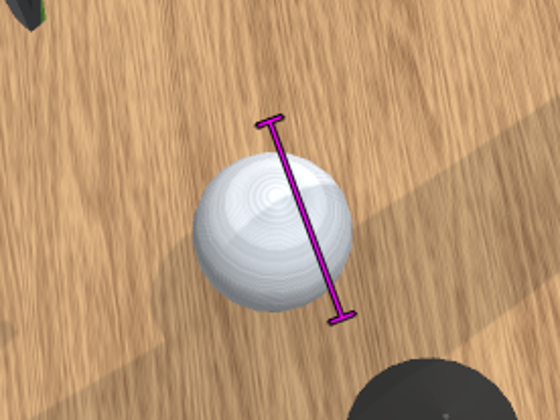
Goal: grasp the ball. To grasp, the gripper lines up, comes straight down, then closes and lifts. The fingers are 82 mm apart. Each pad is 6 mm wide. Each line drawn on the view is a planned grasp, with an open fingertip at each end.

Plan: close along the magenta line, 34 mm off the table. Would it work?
Yes
